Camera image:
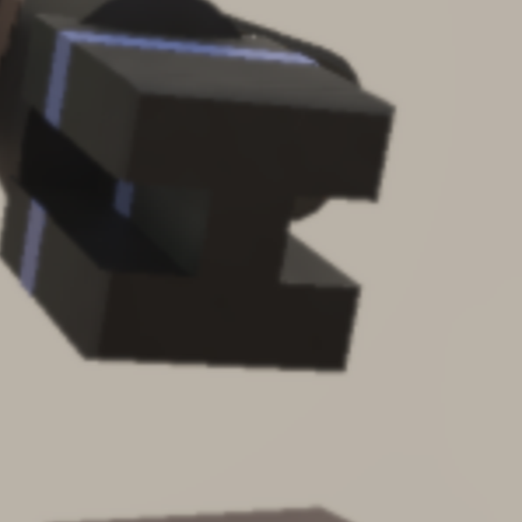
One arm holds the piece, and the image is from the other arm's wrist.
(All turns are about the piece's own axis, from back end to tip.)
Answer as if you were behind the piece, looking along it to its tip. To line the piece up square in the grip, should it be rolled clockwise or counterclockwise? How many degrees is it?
12° counterclockwise
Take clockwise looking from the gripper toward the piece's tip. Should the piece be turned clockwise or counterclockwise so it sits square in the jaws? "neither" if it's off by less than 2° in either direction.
counterclockwise
